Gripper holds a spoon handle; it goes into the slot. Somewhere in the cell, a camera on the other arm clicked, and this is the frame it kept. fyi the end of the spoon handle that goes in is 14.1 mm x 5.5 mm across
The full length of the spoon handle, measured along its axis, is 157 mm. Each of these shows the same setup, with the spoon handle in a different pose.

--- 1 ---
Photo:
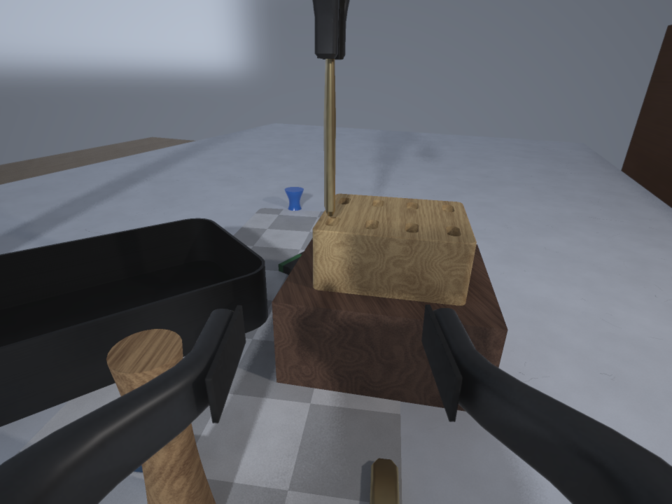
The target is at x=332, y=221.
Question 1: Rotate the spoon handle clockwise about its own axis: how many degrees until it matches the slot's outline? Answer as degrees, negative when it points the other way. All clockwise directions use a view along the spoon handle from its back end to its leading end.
21
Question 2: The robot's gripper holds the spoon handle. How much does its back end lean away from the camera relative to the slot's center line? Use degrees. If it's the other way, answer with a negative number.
-1
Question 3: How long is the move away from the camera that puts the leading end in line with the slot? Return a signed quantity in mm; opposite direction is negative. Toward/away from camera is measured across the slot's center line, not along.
-0.4
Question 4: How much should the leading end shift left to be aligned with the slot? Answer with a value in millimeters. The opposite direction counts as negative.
-2.2
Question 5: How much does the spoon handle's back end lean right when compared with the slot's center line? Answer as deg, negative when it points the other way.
0
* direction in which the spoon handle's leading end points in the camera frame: [-0.01, 0.90, 0.43]

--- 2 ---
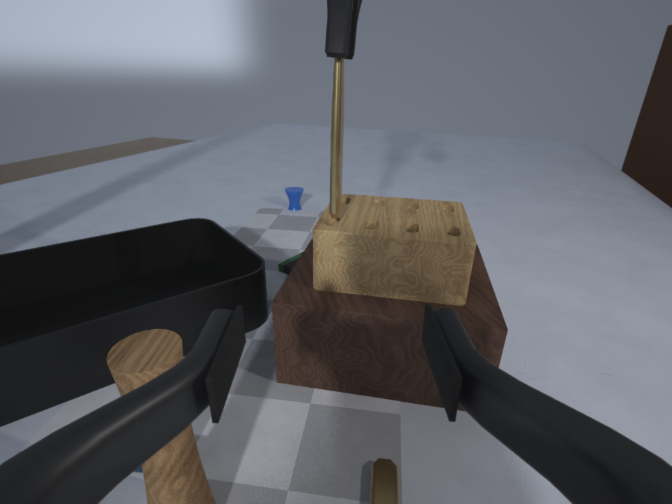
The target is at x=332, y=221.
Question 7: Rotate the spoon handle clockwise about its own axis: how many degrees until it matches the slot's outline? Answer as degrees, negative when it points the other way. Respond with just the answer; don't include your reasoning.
-1
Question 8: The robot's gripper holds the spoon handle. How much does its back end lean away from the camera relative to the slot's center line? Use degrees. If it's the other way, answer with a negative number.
2
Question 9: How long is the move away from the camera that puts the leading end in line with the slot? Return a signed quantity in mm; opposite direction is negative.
5.8
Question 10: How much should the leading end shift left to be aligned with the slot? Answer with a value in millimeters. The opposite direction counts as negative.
1.4
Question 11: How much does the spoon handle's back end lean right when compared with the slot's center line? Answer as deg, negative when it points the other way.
0
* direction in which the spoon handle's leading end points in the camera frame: [-0.02, 0.92, 0.38]

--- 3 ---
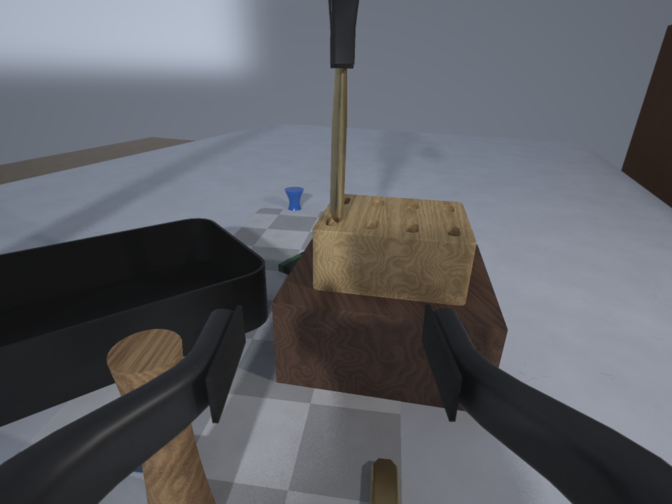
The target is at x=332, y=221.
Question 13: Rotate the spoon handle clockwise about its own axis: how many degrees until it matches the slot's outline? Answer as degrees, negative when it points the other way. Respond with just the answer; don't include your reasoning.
32
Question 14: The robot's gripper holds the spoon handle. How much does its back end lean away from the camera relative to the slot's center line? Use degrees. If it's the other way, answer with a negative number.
-2
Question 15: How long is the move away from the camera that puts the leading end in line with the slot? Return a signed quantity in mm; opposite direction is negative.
-1.8
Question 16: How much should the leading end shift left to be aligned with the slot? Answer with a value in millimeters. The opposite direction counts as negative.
2.1
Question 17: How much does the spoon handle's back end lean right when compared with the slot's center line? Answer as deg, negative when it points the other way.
1
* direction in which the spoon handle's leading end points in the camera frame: [-0.03, 0.89, 0.45]

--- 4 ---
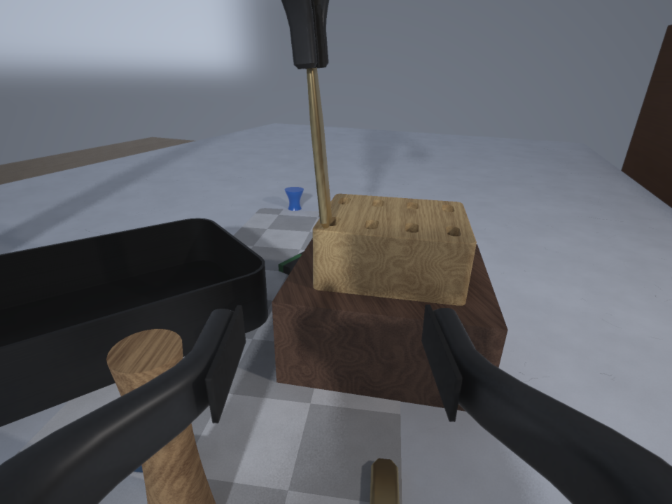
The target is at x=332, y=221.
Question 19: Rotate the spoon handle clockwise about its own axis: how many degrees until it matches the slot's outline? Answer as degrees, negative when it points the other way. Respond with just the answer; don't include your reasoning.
0
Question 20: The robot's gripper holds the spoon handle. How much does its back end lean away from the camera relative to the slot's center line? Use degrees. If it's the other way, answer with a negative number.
1
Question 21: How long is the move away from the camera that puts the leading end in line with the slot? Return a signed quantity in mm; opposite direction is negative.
9.2
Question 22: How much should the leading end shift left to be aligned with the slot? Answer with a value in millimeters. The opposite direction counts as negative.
-3.8
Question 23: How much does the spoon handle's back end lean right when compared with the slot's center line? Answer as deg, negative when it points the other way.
-6
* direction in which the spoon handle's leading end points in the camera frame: [0.08, 0.91, 0.41]

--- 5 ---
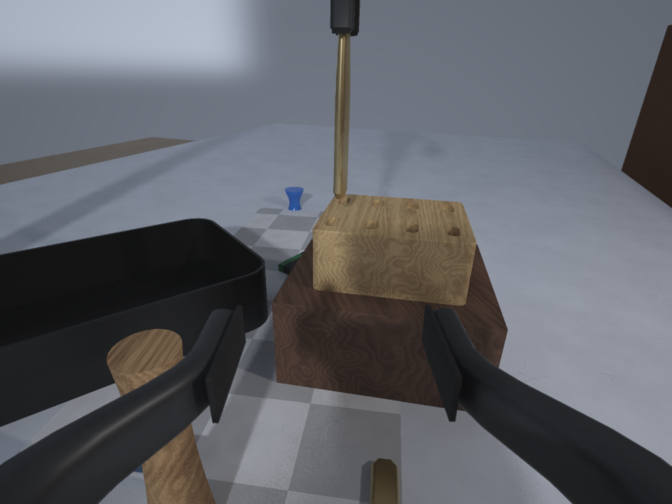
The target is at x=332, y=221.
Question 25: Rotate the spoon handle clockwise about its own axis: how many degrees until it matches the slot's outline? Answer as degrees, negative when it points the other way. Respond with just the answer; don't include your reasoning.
-10
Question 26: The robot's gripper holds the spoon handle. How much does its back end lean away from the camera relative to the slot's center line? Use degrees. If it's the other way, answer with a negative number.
0
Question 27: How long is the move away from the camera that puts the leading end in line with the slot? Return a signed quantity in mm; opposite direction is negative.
1.2
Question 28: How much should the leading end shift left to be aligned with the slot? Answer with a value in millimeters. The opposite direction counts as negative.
4.2
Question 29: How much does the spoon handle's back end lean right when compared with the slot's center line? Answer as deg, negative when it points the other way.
0
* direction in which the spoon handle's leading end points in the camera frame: [-0.02, 0.91, 0.42]

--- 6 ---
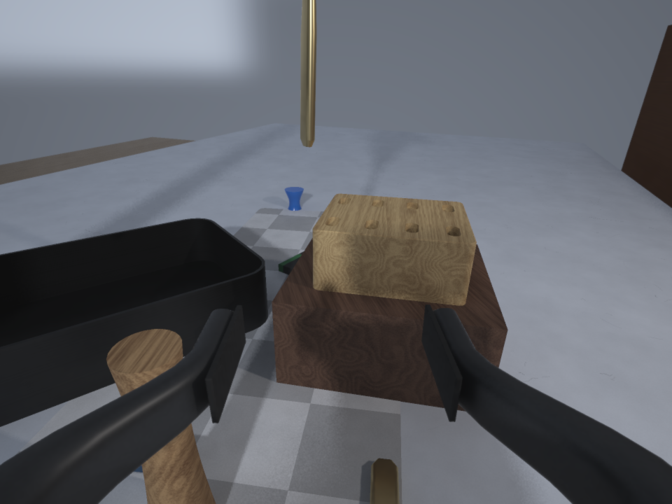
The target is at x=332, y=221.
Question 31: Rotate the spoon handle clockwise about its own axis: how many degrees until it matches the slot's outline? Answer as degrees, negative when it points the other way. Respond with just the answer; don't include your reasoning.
34
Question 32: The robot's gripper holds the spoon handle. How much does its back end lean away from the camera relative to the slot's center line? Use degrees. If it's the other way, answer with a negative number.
3
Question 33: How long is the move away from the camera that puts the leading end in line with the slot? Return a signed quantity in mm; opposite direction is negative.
-3.7
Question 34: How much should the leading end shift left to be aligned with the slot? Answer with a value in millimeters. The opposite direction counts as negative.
-15.6
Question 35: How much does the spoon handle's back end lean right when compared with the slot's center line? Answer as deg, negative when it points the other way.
1
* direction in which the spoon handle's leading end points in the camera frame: [-0.04, 0.93, 0.37]

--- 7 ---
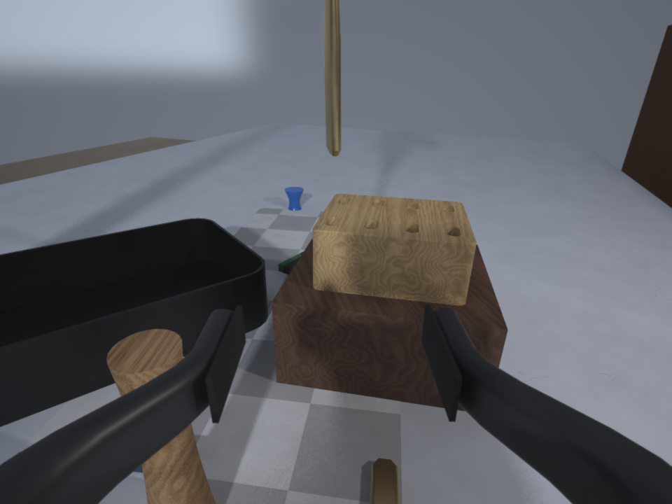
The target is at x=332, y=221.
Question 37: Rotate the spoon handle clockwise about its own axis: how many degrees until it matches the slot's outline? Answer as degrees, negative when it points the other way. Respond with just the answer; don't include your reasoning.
33
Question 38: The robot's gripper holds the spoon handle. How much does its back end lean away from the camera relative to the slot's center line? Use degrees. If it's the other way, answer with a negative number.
-7
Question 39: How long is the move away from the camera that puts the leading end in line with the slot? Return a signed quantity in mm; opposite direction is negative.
0.4
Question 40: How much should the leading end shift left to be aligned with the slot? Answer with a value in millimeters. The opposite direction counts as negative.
-0.1
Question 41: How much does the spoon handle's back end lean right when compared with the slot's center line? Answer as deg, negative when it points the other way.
-2
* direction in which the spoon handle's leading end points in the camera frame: [0.01, 0.85, 0.53]

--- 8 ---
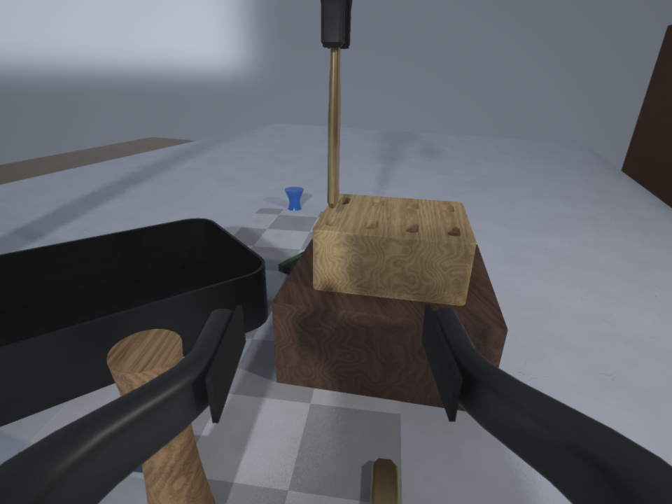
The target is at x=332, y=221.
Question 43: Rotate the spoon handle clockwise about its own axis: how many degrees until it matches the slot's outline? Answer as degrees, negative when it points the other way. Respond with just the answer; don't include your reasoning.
0
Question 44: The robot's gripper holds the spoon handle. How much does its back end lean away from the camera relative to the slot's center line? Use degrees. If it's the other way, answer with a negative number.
0
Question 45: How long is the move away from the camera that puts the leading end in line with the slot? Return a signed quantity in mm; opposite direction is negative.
0.0
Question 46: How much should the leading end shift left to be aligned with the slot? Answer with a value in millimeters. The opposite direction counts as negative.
0.0
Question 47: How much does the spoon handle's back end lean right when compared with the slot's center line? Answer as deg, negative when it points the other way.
0
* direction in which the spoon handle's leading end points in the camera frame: [-0.02, 0.91, 0.42]
